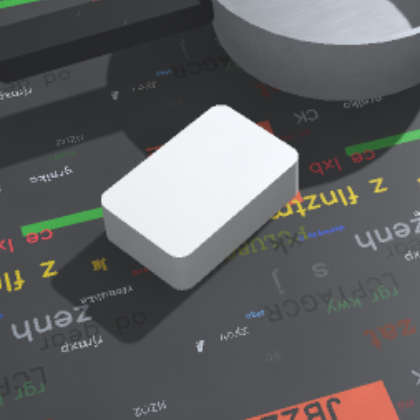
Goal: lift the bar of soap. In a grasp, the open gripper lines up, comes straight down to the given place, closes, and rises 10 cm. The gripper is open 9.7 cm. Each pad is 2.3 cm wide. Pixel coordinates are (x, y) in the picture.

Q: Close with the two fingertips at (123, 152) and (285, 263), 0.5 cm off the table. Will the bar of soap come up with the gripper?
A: Yes.
